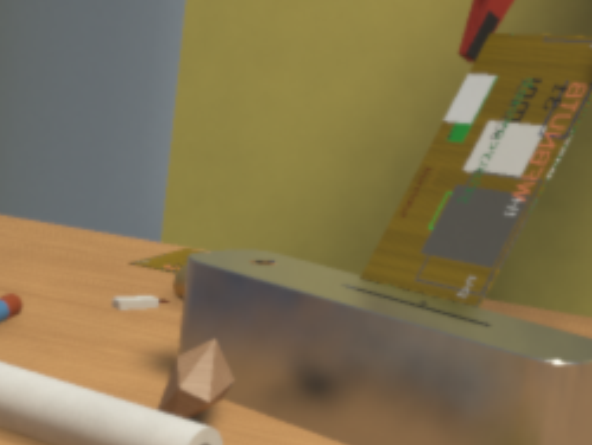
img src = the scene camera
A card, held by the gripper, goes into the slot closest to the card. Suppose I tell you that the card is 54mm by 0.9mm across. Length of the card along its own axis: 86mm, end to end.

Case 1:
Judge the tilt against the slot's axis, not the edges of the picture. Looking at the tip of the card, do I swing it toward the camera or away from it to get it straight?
Away
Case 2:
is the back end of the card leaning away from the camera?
yes
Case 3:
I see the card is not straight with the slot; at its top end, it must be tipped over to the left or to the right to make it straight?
It must be tipped to the left.
